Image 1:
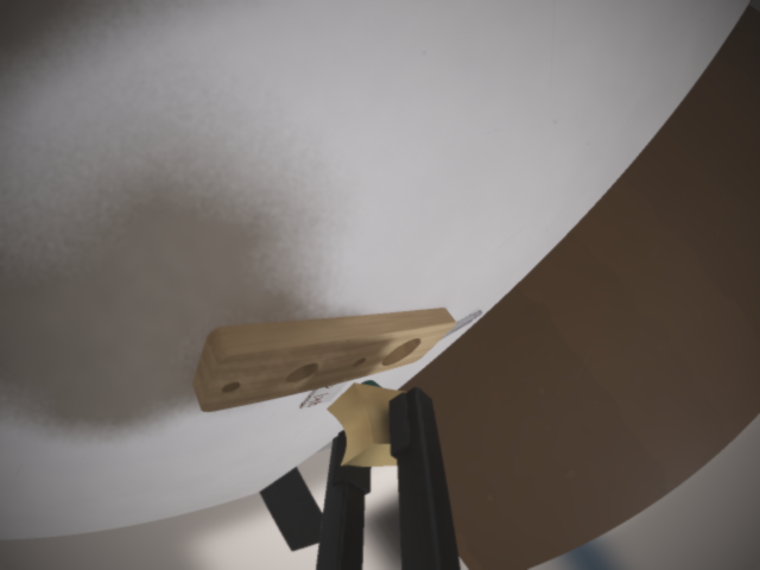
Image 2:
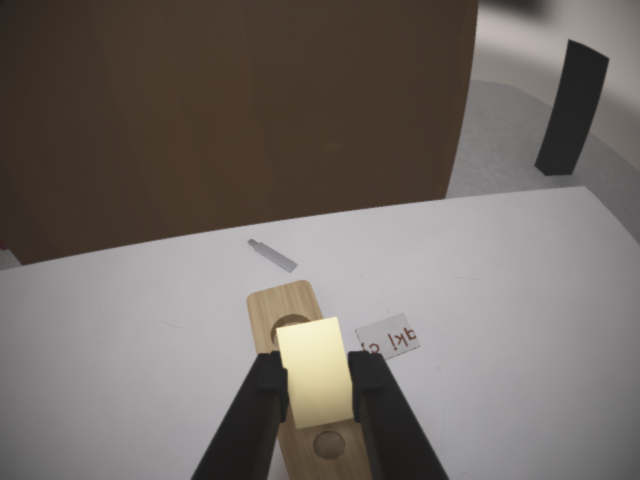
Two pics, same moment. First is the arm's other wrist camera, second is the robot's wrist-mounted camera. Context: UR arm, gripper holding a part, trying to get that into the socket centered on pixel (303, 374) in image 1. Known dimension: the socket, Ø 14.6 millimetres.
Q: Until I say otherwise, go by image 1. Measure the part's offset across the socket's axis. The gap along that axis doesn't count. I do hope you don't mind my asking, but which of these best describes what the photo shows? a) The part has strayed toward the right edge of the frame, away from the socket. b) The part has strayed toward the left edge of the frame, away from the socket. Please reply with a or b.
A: a
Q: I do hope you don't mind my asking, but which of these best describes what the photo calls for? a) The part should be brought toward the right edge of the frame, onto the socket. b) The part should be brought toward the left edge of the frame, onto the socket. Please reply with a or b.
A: b
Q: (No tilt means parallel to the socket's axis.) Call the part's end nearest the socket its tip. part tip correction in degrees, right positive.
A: -13
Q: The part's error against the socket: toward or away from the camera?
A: Away
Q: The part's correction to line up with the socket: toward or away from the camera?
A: Toward
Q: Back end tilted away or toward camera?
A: toward
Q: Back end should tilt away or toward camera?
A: away
